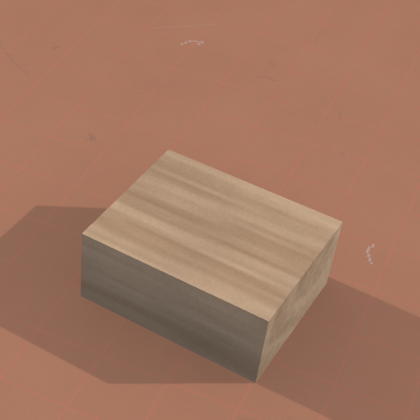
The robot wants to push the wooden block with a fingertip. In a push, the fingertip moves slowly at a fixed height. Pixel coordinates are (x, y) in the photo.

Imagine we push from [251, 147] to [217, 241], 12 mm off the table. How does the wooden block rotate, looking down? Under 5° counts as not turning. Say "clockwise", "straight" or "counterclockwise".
straight

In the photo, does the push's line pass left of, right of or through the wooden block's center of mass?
Through it

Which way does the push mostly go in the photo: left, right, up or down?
down
